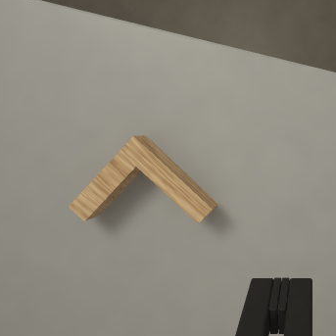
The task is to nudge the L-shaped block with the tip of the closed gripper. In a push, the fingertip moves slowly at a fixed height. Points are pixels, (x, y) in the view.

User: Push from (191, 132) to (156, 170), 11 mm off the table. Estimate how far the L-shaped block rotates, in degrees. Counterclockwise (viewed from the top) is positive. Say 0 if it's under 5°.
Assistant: 0
